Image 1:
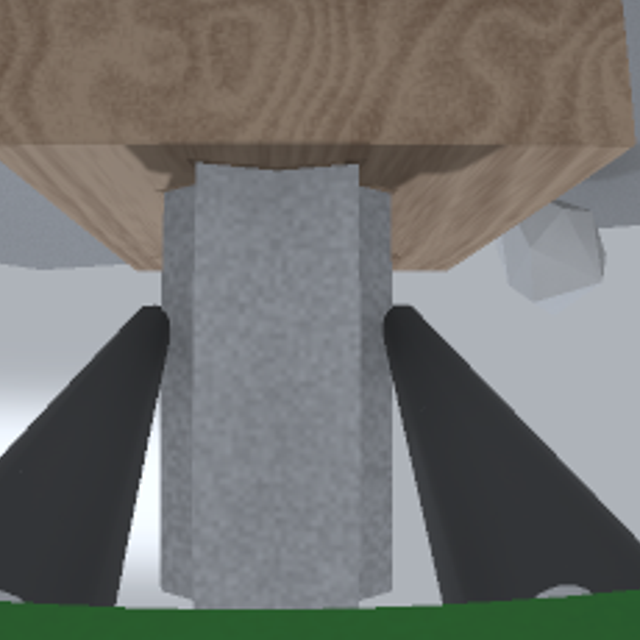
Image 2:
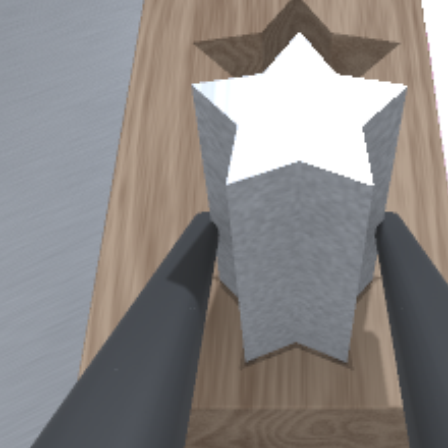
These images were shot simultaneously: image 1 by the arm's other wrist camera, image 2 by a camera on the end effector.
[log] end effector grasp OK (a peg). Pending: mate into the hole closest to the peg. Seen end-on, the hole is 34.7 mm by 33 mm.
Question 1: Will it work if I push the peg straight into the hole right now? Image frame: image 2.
Yes. It's lined up and straight, so guide it straight in.
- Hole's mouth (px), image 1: [277, 183]
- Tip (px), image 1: [277, 185]
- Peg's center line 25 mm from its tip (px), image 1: [276, 359]
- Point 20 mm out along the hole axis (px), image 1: [277, 322]
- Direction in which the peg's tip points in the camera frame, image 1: [0.00, -0.99, 0.16]
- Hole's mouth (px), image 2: [296, 301]
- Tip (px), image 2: [296, 301]
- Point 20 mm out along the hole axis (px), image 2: [296, 251]
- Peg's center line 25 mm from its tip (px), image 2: [297, 237]
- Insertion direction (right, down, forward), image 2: [0.00, 0.56, 0.83]
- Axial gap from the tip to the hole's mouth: 0 mm
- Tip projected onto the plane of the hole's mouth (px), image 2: [296, 301]
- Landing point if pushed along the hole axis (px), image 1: [277, 183]
